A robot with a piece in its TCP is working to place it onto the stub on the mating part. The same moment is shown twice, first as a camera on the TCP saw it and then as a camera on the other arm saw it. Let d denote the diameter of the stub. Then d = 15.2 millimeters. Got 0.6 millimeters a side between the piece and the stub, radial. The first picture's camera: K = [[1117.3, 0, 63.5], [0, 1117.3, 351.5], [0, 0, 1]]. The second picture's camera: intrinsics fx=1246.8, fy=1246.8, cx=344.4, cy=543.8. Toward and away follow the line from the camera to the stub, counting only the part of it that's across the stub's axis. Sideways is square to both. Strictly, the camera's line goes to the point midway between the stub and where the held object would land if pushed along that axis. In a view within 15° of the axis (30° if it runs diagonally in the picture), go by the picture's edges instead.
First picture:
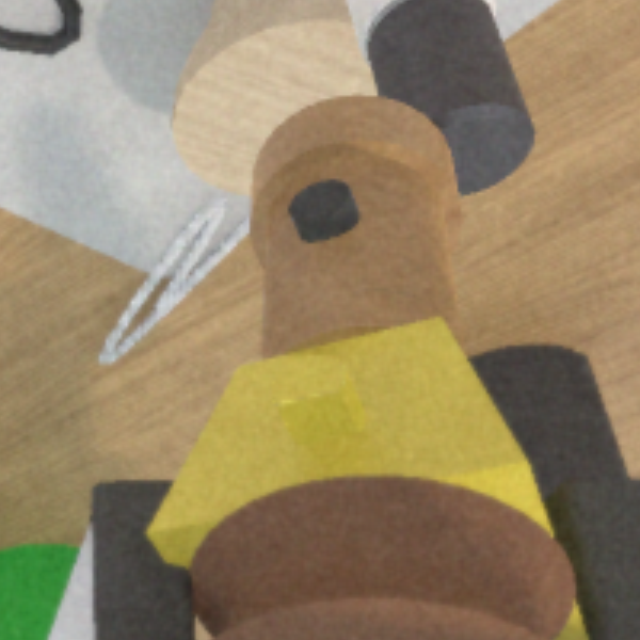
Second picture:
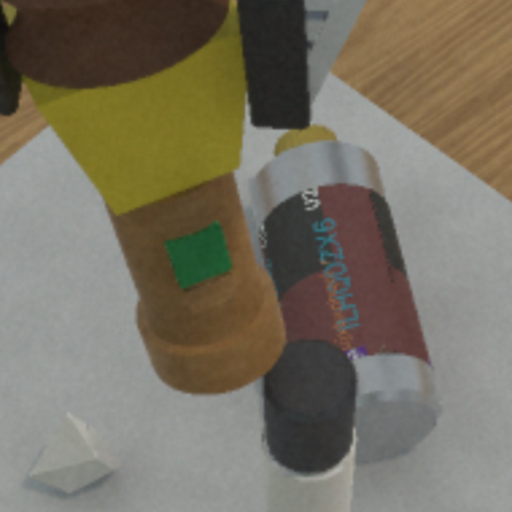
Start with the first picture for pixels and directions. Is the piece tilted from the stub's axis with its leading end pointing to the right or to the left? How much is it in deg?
4° right
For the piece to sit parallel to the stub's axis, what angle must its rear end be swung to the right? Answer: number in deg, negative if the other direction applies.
+4
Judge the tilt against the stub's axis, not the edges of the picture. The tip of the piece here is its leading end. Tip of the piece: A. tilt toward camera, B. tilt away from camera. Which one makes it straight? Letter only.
A
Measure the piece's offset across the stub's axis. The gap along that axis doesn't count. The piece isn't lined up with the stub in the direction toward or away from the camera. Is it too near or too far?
Too near
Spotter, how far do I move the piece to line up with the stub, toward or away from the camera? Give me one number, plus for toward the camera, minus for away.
-7.7 mm
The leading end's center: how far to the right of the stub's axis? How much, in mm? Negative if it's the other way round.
-12.5
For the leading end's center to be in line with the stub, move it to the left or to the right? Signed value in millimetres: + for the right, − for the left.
+12.5
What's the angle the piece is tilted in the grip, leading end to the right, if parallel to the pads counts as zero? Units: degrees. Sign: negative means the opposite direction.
+9
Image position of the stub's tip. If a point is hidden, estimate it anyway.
(467, 159)
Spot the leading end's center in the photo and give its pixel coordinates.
(350, 180)
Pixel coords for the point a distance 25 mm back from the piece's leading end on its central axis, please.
(359, 330)
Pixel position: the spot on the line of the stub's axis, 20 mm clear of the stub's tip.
(512, 302)
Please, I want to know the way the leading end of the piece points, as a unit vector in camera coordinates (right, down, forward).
[0.15, -0.68, 0.72]
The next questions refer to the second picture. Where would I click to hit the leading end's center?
(218, 345)
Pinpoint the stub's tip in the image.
(310, 376)
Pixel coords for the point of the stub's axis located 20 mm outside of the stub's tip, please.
(311, 308)
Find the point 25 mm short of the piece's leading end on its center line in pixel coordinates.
(178, 218)
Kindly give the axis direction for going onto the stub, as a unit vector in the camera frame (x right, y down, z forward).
[-0.03, 0.37, 0.93]
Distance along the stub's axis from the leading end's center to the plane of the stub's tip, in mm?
4.2 mm
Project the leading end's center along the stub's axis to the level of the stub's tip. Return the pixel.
(219, 359)
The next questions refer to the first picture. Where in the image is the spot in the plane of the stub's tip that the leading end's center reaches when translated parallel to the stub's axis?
(344, 151)
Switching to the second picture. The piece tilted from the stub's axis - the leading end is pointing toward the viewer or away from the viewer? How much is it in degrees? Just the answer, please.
15° toward
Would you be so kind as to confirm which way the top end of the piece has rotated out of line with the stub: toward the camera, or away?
Away
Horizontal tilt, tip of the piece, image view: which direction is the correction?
Left
